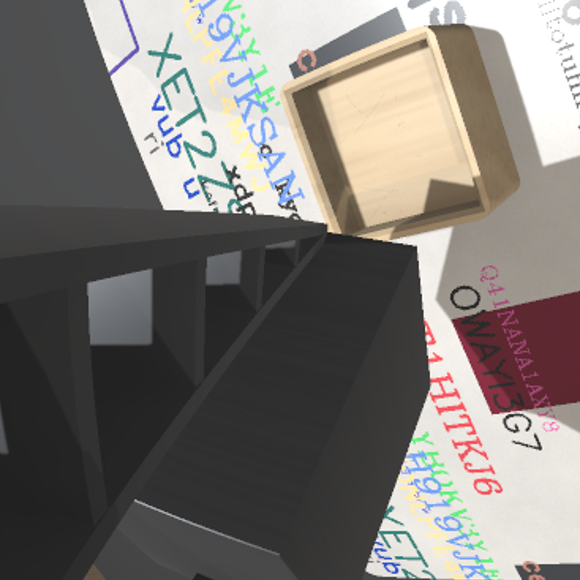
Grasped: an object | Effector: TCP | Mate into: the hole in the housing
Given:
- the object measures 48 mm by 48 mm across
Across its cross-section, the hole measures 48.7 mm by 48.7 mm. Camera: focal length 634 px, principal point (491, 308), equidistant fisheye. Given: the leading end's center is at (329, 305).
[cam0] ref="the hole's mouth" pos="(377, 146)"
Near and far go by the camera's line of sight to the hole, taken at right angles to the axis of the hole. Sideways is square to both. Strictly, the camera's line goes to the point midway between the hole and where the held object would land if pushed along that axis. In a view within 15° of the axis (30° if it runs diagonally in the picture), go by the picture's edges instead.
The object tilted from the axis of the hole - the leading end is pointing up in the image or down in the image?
up
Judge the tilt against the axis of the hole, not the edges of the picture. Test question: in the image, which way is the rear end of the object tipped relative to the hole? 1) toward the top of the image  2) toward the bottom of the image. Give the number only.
2
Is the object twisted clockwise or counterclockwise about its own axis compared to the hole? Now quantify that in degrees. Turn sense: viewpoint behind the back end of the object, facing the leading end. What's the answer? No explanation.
clockwise, 25°
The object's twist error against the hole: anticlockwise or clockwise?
The twist error is clockwise.
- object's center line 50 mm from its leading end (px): (238, 485)
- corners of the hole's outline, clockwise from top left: (288, 94), (423, 38), (479, 207), (341, 241)
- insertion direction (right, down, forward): [0.34, -0.42, 0.84]
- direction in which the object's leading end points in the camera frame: [0.23, -0.71, 0.66]
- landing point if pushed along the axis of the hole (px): (410, 243)
